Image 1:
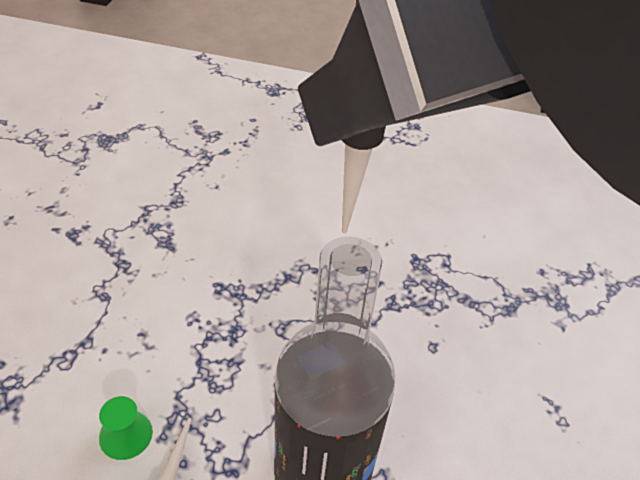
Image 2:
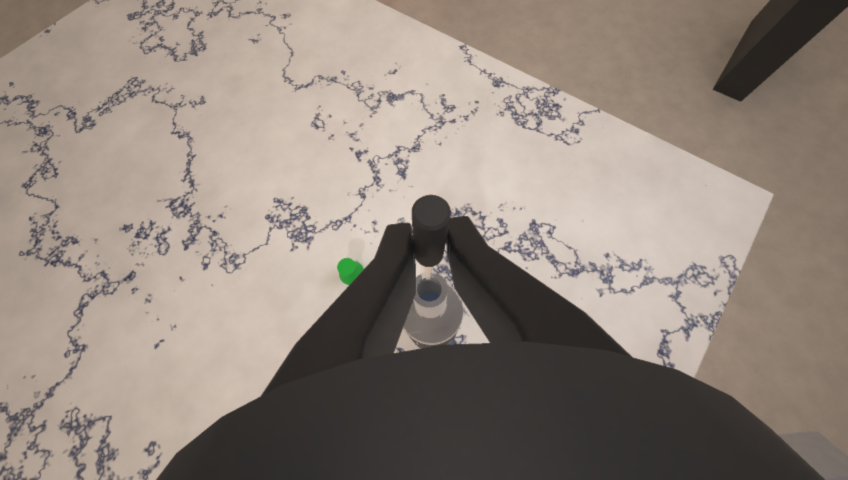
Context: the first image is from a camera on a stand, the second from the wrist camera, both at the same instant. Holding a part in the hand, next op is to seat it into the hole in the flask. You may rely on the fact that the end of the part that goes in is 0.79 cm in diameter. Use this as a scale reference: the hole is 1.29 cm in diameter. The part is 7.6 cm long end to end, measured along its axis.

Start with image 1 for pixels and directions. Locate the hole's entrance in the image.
(350, 259)
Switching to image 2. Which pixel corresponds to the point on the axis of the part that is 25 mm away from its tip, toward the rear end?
(428, 261)
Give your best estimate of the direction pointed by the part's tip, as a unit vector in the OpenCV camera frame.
[0.00, 0.36, 0.93]
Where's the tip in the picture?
(427, 275)
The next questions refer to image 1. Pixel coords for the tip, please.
(344, 231)
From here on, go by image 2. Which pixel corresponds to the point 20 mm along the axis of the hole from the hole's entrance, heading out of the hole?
(428, 279)
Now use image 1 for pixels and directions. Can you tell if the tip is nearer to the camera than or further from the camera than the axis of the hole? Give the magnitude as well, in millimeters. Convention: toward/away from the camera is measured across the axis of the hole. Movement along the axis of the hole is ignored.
further, 4 mm
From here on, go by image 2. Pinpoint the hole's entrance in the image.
(429, 289)
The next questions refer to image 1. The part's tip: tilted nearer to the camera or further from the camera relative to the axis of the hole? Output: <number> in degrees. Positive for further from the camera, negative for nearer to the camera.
-0.6
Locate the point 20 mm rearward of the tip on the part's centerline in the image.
(352, 181)
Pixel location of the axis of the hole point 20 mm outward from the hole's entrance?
(357, 212)
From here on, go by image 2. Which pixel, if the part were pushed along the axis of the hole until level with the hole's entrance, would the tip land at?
(428, 279)
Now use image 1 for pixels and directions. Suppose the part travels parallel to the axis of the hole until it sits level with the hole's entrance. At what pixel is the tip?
(342, 248)
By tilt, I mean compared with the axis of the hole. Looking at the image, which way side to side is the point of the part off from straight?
Left
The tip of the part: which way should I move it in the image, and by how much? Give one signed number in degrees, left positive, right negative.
-2.1°
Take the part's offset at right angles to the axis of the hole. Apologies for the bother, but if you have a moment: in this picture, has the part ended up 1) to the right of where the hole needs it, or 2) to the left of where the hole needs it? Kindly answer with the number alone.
2
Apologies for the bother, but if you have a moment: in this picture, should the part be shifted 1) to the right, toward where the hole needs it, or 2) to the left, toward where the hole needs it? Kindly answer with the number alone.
1
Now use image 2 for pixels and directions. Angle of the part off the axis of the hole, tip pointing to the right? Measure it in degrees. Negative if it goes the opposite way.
-2.1
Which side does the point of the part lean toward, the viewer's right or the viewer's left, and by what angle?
The viewer's left, 2.1°
